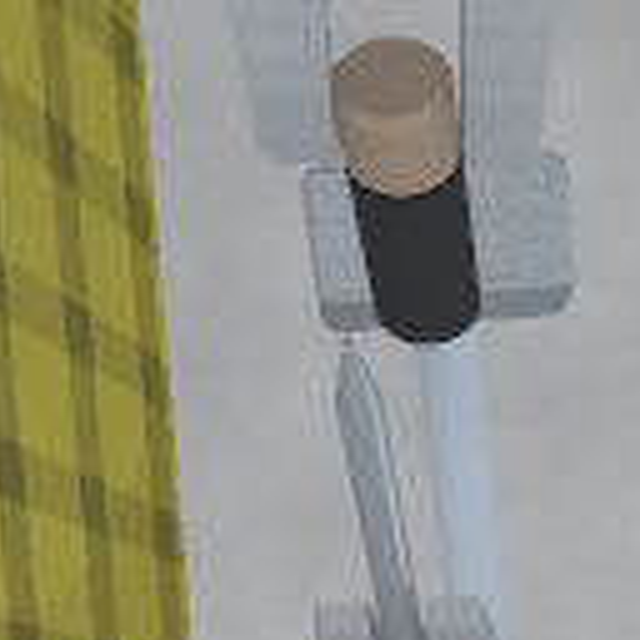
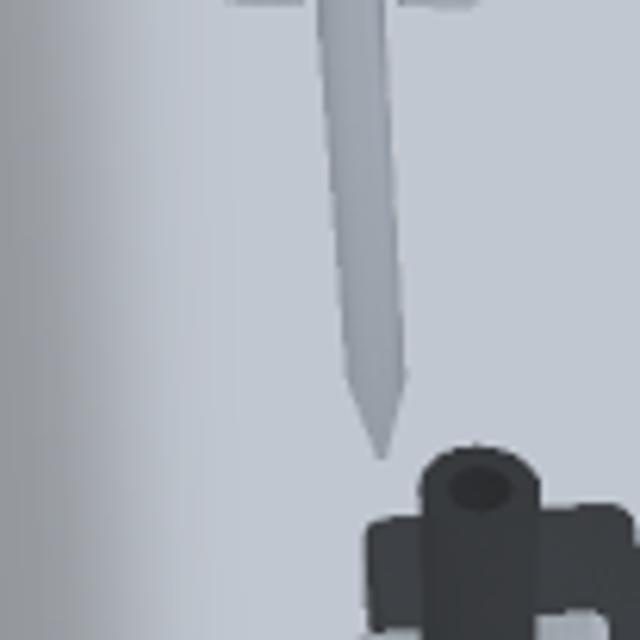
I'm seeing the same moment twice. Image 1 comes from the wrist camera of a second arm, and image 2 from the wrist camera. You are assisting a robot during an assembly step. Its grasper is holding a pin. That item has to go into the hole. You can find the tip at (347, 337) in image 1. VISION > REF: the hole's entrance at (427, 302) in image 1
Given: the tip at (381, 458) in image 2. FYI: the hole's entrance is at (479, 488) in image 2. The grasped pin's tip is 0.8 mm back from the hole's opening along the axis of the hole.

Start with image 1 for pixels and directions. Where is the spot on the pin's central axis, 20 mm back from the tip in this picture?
(377, 499)

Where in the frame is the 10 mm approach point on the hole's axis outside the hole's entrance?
(440, 377)

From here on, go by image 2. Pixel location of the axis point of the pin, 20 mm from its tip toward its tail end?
(364, 216)

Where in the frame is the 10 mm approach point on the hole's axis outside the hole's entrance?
(479, 387)

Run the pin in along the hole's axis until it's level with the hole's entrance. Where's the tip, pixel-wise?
(382, 466)

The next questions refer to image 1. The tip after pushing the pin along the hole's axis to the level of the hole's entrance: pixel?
(345, 330)

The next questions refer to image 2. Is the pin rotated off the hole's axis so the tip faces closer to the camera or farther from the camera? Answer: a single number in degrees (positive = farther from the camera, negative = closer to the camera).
-9

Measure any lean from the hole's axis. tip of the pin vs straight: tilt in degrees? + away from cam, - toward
-9°

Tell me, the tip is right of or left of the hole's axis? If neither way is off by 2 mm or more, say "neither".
left

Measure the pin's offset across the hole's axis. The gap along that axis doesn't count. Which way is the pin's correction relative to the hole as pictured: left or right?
Right

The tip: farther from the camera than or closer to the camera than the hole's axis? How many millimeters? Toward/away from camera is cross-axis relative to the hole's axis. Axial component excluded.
3 mm farther

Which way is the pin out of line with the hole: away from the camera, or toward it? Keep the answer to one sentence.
It is out of line away from the camera.

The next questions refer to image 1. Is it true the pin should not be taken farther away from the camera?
No

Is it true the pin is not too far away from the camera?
Yes
